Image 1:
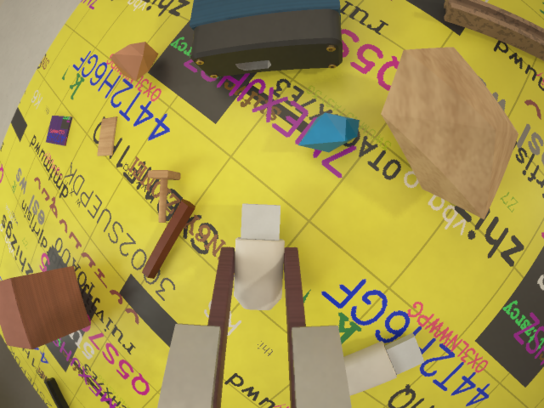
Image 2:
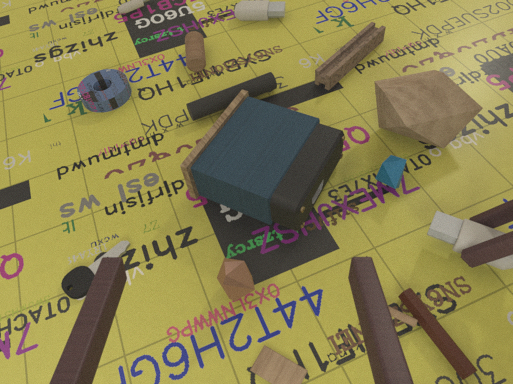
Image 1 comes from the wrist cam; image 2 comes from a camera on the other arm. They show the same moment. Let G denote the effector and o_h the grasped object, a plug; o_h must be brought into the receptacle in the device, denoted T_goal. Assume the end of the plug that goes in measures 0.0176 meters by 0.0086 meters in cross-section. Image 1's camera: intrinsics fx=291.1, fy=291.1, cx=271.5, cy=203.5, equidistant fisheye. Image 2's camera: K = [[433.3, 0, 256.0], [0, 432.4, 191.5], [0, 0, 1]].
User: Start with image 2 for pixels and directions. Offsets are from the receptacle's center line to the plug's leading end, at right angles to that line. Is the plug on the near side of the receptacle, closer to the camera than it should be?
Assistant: No
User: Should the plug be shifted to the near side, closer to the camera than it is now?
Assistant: Yes
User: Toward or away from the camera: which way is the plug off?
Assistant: Away from the camera
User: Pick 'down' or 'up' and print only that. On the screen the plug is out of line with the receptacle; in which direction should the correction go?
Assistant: down
